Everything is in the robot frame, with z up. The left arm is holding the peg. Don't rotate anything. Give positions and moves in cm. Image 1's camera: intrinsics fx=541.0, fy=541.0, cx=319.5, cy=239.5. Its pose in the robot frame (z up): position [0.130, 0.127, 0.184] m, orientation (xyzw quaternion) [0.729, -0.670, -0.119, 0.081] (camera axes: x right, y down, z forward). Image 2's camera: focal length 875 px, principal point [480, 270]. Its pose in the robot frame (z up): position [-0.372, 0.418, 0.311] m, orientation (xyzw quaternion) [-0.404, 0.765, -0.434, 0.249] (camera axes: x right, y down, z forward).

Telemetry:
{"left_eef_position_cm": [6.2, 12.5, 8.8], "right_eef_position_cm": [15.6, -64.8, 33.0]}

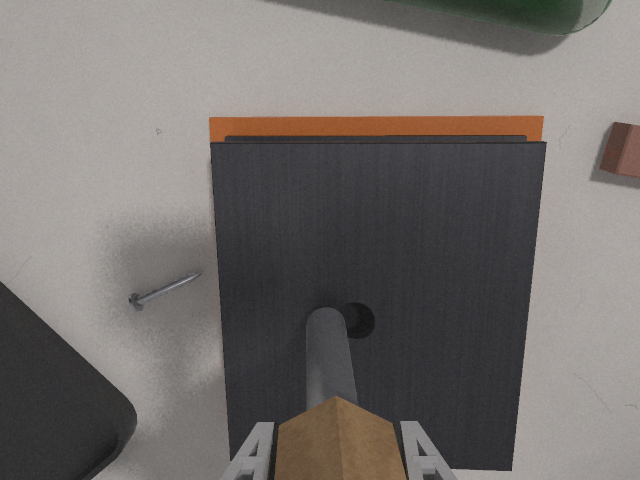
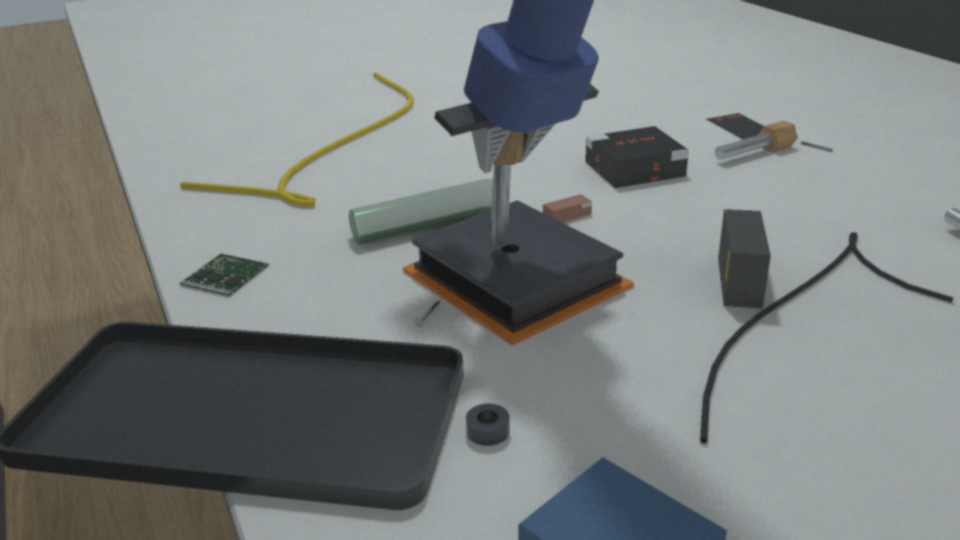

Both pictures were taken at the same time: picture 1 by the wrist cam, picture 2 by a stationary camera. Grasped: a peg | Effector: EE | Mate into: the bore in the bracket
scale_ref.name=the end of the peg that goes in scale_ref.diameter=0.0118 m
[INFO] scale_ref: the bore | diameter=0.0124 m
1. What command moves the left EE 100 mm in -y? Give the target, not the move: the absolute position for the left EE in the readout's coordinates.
[6.2, 2.5, 8.8]
